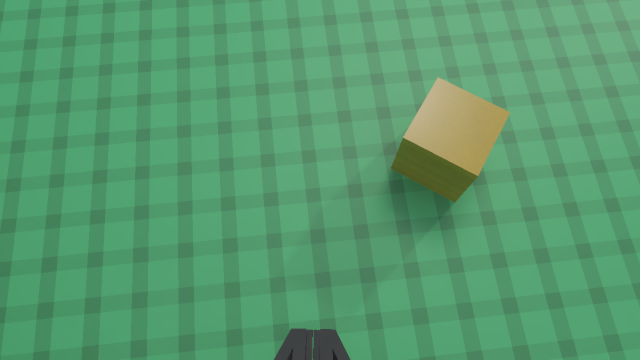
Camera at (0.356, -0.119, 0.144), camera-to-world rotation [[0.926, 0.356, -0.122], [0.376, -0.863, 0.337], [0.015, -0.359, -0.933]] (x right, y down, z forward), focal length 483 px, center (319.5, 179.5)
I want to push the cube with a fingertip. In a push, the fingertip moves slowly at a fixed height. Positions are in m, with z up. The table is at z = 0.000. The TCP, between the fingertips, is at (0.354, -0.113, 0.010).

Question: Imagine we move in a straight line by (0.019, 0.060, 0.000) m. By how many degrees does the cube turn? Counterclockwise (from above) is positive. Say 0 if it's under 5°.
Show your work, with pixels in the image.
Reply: The push goes from (313, 341) to (448, 169).
In the image, it goes mostly up.
The center of mass is at (446, 142).
The push's line passes right of the center of mass.
Pushing up, right of the center of mass, turns it counterclockwise.
Answer: 24

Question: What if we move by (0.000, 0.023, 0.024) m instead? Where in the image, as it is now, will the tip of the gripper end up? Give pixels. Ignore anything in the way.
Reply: (350, 239)
